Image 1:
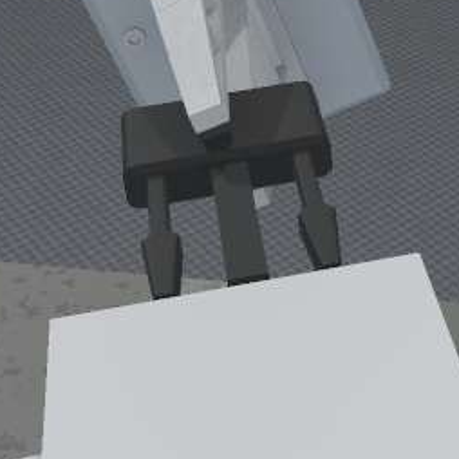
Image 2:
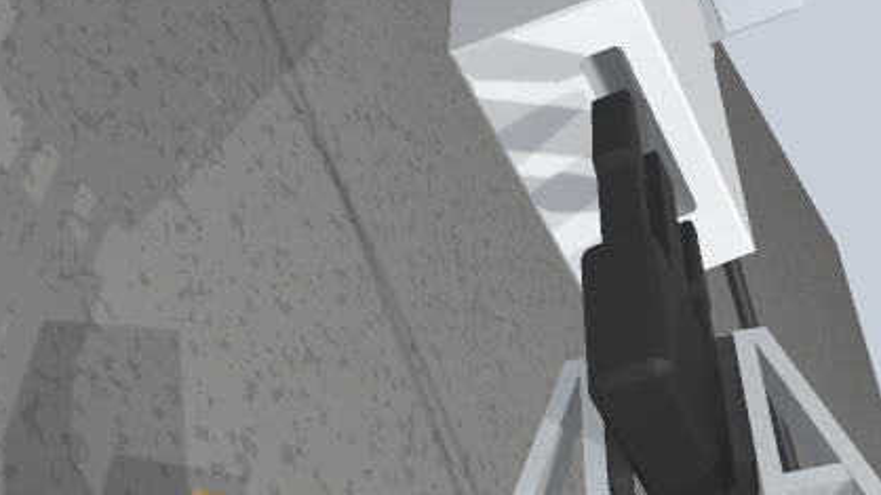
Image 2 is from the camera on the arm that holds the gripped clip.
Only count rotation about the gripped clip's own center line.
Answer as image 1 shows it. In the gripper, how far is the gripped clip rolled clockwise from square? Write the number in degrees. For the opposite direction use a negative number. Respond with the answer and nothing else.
+15
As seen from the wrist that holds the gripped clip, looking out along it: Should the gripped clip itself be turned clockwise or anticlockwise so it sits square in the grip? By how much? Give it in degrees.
Clockwise, 15°
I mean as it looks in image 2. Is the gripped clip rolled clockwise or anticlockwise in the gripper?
Anticlockwise
